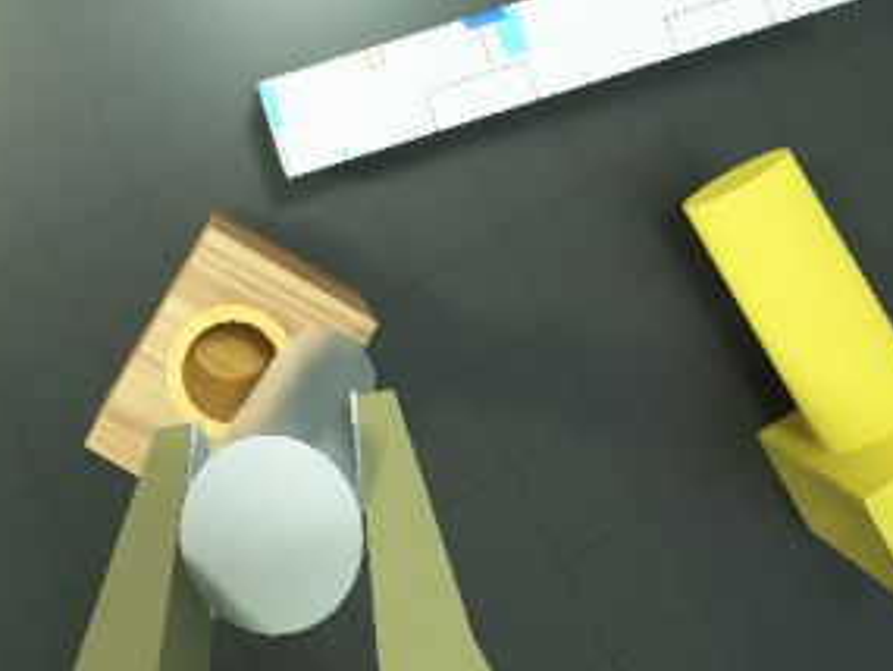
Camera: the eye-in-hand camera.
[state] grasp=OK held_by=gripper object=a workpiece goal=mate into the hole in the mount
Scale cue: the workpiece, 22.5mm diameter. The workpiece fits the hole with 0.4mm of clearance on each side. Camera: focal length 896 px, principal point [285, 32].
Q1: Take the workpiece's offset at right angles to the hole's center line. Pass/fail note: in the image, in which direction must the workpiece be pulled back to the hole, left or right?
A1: Left
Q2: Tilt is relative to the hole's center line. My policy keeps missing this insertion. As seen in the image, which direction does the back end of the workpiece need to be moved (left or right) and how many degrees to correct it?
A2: Right, 8 degrees
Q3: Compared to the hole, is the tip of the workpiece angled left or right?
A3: Right.
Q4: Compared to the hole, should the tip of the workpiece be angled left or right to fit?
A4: Left.
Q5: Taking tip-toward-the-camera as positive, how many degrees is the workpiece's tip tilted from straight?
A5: -6 degrees
